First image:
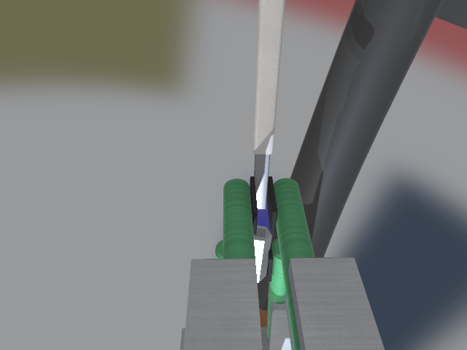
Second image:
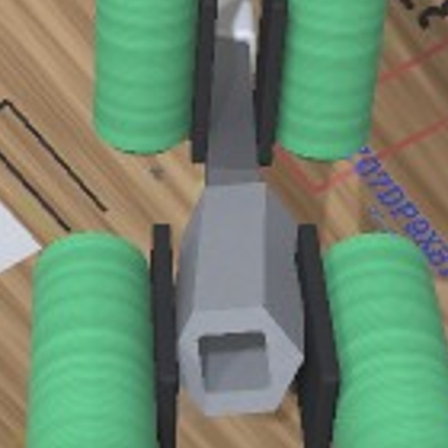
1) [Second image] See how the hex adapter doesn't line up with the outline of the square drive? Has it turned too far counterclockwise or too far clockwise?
counterclockwise

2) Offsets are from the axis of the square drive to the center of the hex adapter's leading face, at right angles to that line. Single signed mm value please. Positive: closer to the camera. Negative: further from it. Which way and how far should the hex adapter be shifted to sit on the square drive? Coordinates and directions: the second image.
-4.6

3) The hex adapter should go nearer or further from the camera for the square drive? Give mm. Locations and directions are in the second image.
Further, 4.6 mm.

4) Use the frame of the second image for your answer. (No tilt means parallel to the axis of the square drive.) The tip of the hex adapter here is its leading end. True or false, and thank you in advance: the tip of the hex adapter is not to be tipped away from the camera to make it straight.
True

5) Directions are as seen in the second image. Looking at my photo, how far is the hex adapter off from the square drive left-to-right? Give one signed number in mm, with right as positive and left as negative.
+0.7 mm

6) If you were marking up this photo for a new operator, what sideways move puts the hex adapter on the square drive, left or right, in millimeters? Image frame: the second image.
Left, 0.7 mm

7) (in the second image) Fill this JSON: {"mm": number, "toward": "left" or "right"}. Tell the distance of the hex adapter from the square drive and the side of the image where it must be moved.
{"mm": 0.7, "toward": "left"}

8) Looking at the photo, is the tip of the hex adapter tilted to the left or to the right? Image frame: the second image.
To the right.

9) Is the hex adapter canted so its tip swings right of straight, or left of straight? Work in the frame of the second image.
Right
